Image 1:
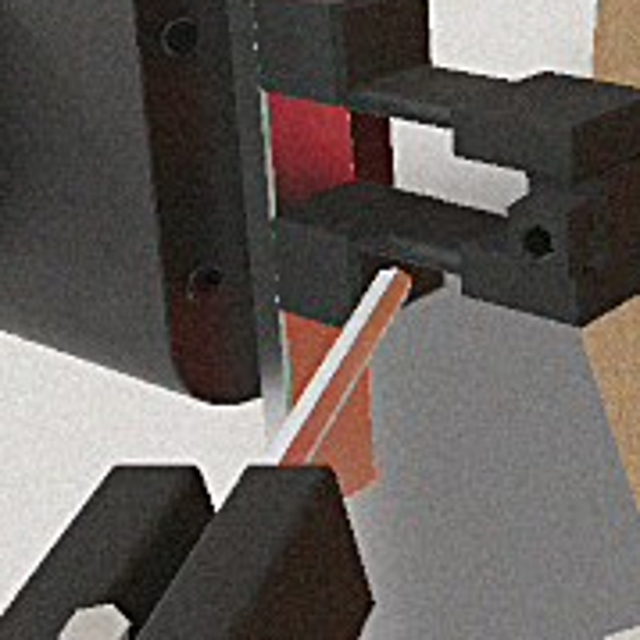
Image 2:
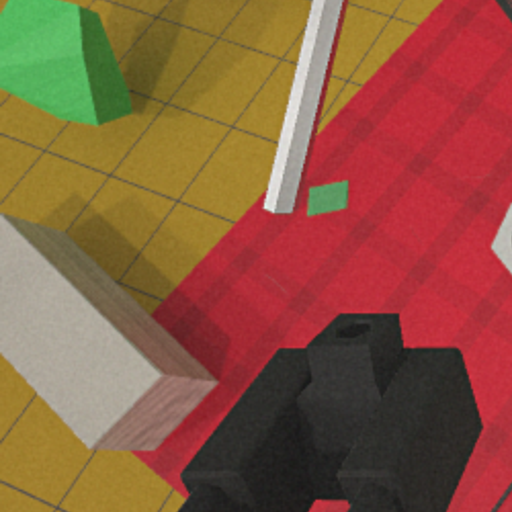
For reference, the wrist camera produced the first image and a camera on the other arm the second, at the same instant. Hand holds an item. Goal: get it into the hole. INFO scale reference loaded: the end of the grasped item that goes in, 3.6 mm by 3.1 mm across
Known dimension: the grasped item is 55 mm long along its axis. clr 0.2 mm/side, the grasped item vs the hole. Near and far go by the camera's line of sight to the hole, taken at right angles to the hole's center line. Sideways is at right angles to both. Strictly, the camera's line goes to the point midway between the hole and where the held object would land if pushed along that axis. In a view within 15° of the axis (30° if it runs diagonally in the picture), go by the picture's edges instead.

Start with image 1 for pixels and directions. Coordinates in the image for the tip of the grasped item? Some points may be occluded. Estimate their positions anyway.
(395, 280)
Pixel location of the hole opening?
(537, 243)
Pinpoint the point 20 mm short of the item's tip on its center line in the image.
(304, 429)
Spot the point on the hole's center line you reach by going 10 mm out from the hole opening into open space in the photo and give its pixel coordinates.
(487, 280)
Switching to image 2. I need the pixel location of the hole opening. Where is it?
(354, 328)
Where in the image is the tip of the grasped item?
(280, 210)
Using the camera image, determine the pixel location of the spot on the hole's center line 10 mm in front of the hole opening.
(342, 261)
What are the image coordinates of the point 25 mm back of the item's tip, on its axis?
(328, 11)
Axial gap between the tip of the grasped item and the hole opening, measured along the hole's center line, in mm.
19 mm
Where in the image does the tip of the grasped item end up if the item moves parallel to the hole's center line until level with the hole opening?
(306, 348)
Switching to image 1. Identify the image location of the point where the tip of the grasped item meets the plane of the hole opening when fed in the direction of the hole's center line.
(502, 210)
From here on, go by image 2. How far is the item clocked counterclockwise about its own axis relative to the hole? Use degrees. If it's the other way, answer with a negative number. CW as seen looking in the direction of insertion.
-20.5
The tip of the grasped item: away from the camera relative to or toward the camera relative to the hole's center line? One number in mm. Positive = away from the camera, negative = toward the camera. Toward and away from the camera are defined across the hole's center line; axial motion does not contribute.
-1
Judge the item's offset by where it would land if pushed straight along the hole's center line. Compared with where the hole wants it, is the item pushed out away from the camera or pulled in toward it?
Pulled in
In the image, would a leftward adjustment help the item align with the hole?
No
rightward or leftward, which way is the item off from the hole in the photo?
leftward
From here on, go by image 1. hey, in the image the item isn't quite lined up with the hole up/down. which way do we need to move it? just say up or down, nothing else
down
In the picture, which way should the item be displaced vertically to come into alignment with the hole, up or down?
Down
